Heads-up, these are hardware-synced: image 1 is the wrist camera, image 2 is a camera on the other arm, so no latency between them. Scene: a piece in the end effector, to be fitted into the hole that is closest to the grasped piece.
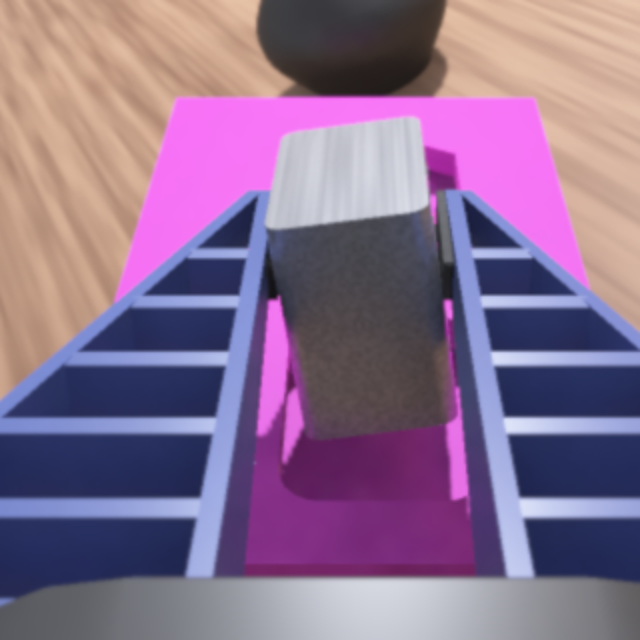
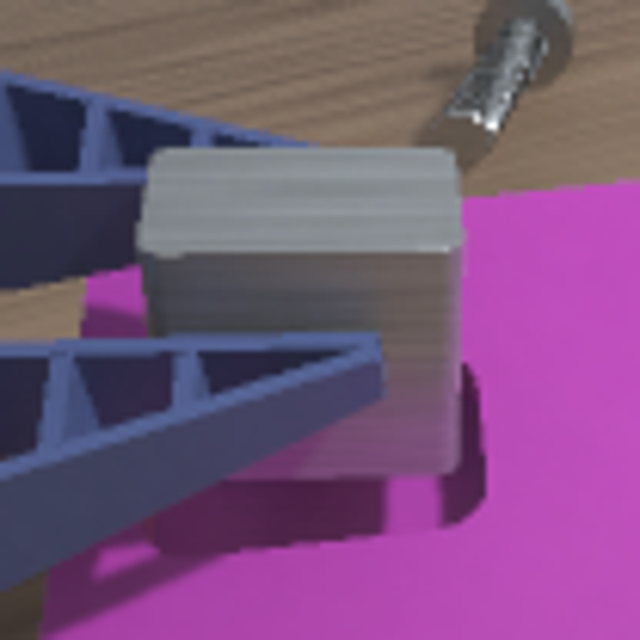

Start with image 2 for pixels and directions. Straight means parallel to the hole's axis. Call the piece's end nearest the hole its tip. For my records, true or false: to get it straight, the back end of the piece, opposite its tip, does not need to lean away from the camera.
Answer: True
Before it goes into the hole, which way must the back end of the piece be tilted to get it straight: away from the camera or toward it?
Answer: The back end must be tilted 7° toward the camera.
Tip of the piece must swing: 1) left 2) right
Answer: 2
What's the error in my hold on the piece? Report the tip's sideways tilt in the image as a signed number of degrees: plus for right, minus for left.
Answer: -9°
